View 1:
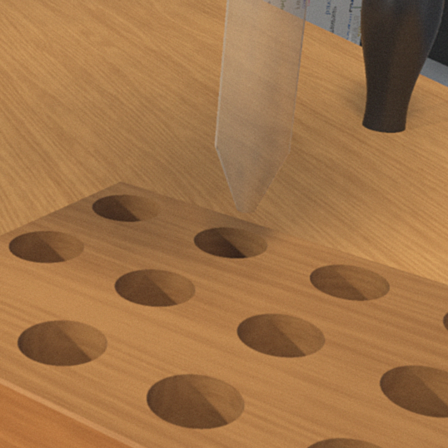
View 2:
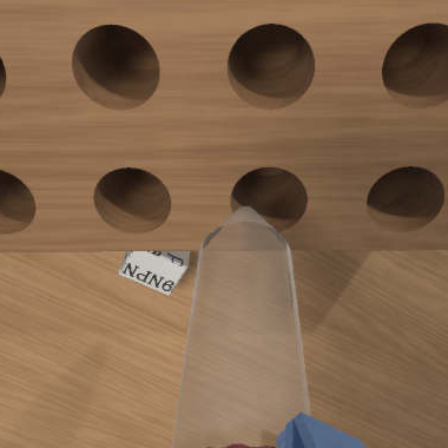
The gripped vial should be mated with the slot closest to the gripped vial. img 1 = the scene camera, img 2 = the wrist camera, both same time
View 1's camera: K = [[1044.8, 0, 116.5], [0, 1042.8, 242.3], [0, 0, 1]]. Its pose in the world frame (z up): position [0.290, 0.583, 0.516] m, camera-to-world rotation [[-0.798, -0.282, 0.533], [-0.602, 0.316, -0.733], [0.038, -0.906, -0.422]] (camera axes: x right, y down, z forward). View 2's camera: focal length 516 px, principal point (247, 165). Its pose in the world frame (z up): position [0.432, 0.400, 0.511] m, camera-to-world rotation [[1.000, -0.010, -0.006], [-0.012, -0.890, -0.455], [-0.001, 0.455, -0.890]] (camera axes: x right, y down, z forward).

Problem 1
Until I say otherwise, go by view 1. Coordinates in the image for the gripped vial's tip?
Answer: (246, 209)
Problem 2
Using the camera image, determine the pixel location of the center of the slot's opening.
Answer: (230, 242)
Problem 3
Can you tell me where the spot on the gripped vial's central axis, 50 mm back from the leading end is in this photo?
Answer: (262, 47)
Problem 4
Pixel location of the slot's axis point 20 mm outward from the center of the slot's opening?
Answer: (236, 183)
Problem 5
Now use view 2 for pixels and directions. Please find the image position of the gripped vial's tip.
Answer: (245, 214)
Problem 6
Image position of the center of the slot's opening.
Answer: (268, 201)
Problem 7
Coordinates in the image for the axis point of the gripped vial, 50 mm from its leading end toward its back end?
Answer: (244, 360)
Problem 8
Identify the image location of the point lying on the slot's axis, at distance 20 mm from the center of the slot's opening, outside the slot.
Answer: (271, 239)
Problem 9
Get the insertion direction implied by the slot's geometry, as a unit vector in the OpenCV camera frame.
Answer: [0.00, -0.46, 0.89]
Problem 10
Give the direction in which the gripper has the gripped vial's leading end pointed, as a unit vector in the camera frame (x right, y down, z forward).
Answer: [0.00, -0.46, 0.89]
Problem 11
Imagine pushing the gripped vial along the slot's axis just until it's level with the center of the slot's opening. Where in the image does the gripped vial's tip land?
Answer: (245, 187)
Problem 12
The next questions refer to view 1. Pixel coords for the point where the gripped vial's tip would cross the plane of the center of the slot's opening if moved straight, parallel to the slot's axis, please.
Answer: (241, 253)
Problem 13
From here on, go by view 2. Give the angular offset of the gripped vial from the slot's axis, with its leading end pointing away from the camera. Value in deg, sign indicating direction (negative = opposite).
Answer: 0
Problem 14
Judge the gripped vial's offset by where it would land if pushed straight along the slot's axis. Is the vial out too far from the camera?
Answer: No
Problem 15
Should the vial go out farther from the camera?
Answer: Yes
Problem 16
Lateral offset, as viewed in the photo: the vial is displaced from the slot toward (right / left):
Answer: Left
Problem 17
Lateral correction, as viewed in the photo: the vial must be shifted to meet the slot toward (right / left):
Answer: Right
